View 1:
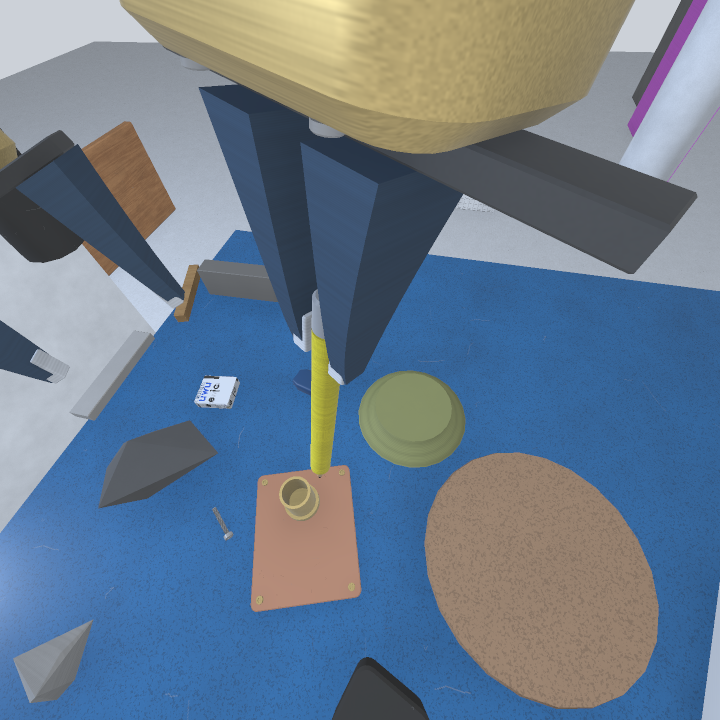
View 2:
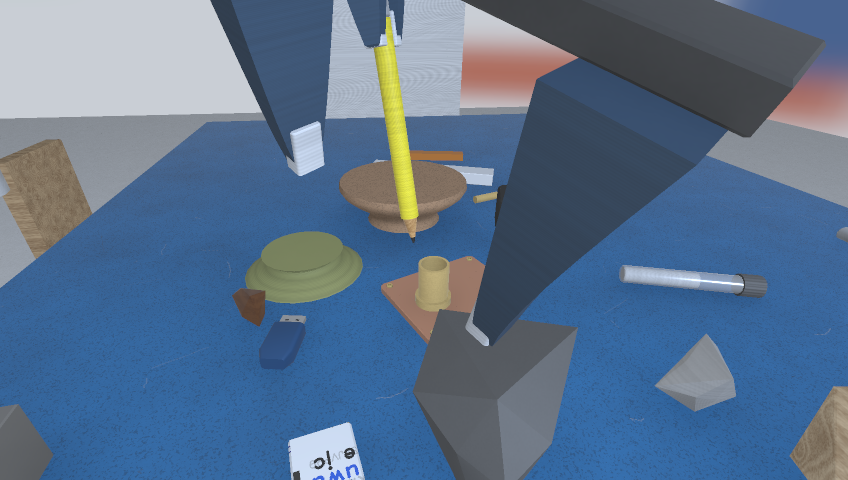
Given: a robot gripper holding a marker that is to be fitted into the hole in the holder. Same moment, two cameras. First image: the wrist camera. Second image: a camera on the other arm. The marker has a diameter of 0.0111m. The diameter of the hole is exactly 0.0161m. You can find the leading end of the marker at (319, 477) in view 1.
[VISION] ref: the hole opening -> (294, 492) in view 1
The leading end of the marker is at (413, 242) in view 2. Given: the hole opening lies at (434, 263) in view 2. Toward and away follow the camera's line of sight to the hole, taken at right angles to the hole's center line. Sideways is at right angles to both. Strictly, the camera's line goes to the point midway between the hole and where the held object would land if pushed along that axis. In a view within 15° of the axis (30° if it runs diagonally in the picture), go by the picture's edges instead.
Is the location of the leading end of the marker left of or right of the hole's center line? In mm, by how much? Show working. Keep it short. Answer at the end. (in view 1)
Bottom at (319, 477), hole at (294, 492)
Gap along the axis ≈ 8.2 mm
Pushed straight in, it lands at (321, 480)
Its miss has a component of 28.8 px right
Scale that way ≈ 1.69 px/mm
Offset = 28.8 / 1.69 = 17.0 mm
Answer: 17.0 mm right
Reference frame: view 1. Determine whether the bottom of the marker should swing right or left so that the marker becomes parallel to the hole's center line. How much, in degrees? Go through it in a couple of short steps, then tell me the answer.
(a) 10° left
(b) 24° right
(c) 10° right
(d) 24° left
Bottom at (319, 477)
50 mm back along its center line: (322, 439)
If it were straight, that would be at (305, 446)
The difference has a component of 18.3 px right
At about 2.09 px/mm, that's 18.3 / 2.09 = 8.8 mm
Its rear end leans asin(8.8 / 50) = 10° that way, so its bottom points left
Answer: c
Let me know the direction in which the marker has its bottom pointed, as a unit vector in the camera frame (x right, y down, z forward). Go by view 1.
[-0.11, 0.64, 0.76]
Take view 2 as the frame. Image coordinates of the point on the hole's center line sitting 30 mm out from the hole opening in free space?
(435, 220)
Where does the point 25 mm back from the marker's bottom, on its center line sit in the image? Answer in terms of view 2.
(408, 205)
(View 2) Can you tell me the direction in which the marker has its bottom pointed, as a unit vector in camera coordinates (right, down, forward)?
[0.13, 0.91, 0.38]
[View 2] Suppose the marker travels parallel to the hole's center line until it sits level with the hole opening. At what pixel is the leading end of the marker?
(413, 253)
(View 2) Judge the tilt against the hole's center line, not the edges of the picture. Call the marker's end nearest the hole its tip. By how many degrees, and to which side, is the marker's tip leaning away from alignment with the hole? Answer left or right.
8 degrees, right
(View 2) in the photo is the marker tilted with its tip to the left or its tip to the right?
right
